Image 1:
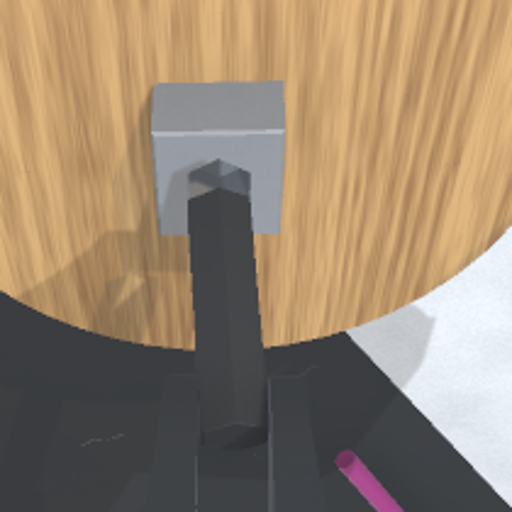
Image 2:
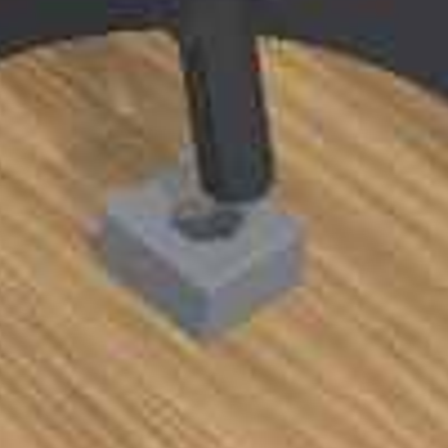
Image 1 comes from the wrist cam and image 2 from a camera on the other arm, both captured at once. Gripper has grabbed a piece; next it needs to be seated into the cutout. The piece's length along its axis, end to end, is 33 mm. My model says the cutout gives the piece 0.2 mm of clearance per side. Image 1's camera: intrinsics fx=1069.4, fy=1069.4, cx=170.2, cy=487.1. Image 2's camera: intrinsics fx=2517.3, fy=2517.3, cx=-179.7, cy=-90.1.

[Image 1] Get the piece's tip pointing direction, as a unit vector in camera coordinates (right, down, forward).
[-0.05, -0.94, 0.34]
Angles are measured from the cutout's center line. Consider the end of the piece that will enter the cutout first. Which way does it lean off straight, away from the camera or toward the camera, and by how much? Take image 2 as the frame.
Toward the camera, 5°
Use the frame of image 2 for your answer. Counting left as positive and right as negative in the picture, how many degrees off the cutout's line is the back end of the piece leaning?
11°
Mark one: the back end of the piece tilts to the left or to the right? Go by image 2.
left
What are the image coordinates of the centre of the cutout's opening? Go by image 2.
(204, 216)
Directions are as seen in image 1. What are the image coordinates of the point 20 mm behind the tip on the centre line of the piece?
(228, 344)
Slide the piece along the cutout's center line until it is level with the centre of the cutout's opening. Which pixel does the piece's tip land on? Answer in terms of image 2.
(234, 238)
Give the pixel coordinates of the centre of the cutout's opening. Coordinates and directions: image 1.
(218, 187)
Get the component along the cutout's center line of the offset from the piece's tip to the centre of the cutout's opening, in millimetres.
9.2 mm
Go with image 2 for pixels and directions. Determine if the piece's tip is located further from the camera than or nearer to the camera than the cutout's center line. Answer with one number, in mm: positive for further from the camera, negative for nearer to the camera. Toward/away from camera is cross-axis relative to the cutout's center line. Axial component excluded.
-3.5
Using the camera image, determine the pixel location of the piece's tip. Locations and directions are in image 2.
(239, 184)
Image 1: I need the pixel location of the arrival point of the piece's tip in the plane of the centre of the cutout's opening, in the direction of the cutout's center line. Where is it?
(218, 158)
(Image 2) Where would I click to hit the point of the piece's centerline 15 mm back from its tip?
(224, 85)
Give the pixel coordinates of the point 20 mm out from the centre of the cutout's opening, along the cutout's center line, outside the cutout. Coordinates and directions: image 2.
(214, 95)
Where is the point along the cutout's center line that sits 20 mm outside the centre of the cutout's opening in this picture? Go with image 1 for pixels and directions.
(217, 297)
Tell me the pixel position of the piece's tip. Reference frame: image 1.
(218, 207)
